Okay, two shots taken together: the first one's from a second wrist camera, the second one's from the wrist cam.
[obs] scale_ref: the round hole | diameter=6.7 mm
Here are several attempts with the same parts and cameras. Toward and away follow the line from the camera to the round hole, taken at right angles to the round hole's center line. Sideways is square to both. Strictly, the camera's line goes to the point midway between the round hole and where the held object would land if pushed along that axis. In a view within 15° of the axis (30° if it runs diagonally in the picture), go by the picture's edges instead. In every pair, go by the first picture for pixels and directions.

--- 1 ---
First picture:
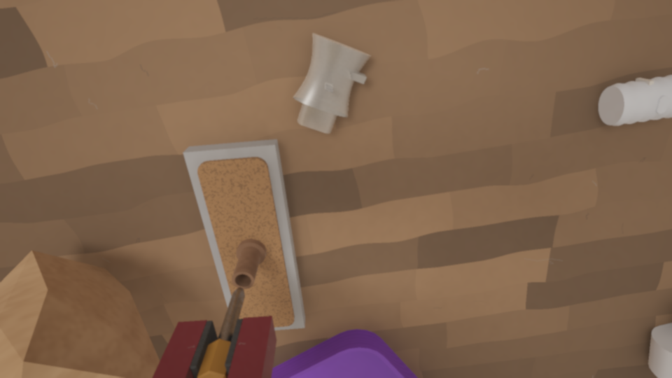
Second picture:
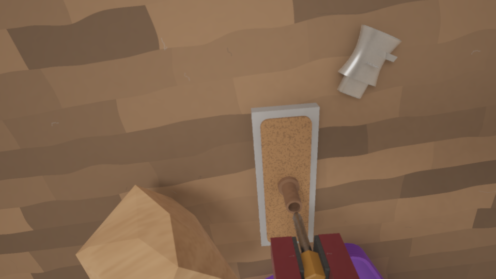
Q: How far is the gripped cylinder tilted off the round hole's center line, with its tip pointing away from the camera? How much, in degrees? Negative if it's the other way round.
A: 0
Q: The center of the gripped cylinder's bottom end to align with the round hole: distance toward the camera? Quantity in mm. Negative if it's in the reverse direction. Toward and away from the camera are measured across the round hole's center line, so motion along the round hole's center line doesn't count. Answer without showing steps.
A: 0.0

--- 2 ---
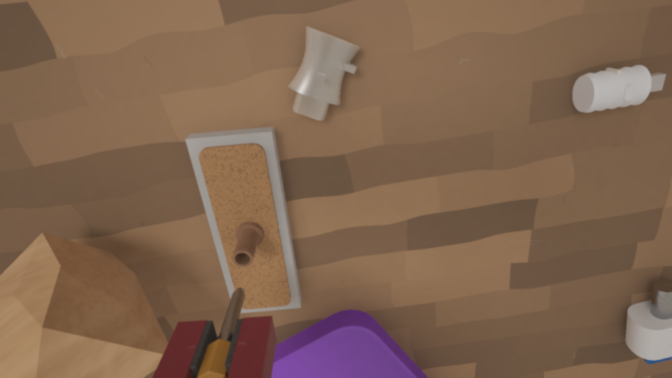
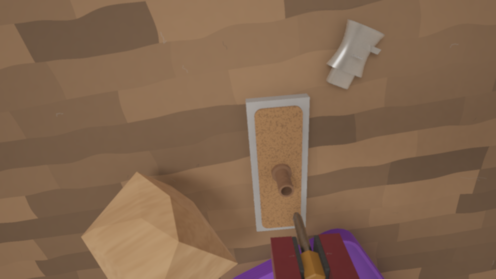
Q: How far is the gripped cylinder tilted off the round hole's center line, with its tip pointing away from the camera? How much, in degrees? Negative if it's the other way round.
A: 0
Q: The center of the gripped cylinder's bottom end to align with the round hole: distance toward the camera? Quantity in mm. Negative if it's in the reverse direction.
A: 0.8

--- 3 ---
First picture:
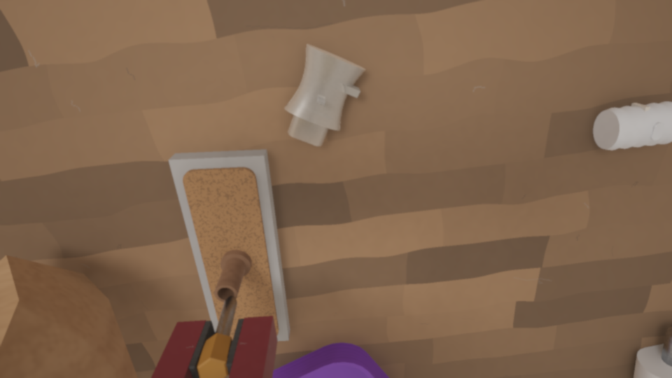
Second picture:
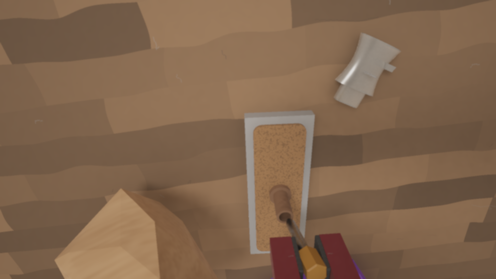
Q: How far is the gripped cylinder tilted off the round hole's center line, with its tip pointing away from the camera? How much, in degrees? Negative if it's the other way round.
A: 13
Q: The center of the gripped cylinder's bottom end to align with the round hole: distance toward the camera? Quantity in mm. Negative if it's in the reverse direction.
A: 1.3

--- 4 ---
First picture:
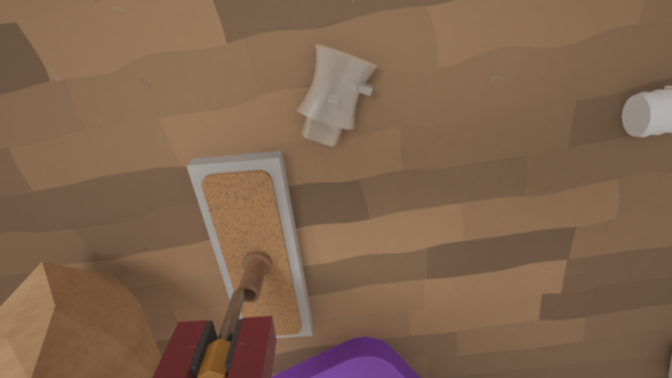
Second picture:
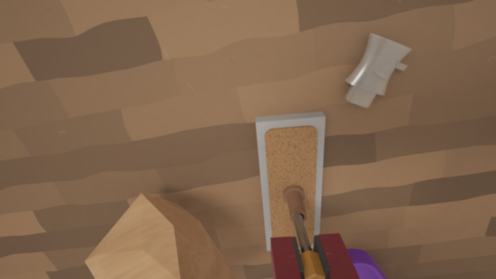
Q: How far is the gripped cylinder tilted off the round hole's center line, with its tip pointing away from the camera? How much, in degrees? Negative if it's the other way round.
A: 3
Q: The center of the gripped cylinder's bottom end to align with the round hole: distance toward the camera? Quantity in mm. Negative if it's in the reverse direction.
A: -3.5
